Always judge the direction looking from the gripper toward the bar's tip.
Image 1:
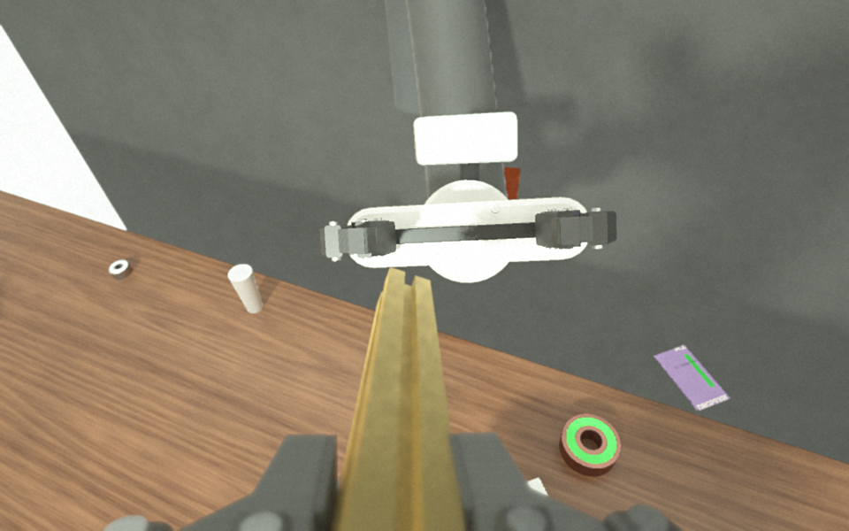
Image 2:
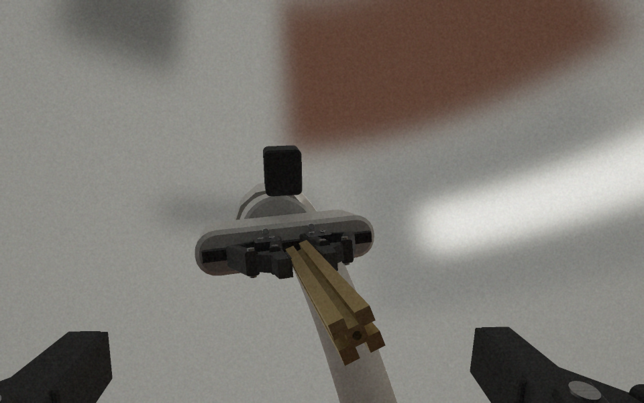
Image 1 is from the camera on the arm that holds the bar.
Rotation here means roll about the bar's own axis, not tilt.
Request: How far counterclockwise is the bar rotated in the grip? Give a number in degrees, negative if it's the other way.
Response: -17.7
